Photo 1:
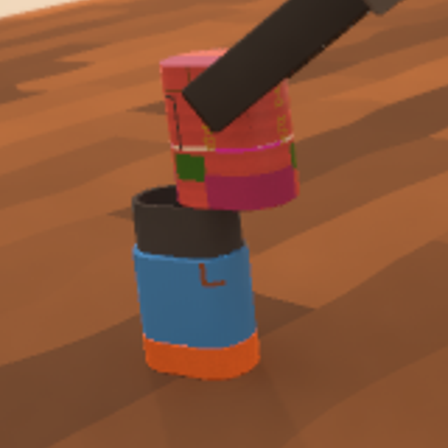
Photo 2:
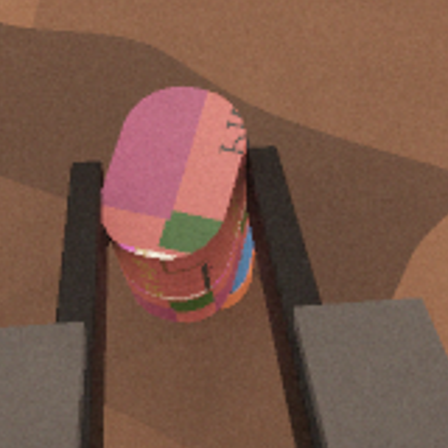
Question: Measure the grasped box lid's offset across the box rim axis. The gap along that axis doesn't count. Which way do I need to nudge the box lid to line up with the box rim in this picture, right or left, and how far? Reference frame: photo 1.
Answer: Left, 13.3 mm
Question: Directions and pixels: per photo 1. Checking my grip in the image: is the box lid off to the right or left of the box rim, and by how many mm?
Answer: Right, 13.3 mm
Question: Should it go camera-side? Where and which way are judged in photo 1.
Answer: No.
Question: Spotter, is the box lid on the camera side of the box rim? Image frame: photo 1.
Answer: Yes
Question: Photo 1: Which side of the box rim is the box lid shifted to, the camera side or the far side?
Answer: The camera side, 7.5 mm.
